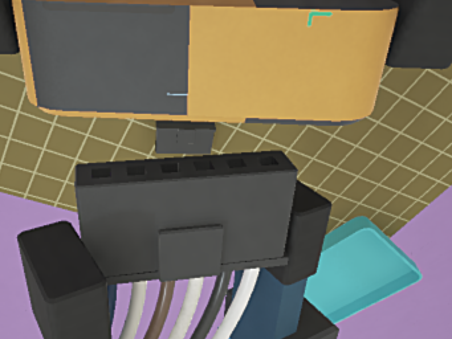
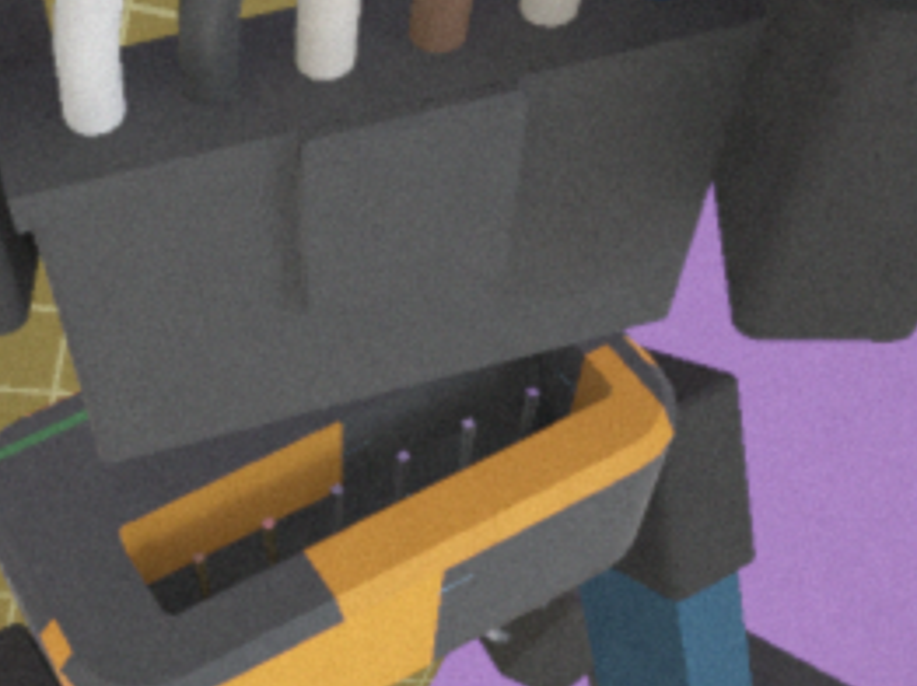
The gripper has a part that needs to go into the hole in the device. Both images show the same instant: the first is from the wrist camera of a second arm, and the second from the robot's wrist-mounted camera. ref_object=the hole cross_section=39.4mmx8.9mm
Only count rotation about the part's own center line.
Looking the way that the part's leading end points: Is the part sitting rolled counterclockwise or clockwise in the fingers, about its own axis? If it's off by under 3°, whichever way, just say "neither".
counterclockwise
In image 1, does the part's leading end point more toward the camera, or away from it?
toward
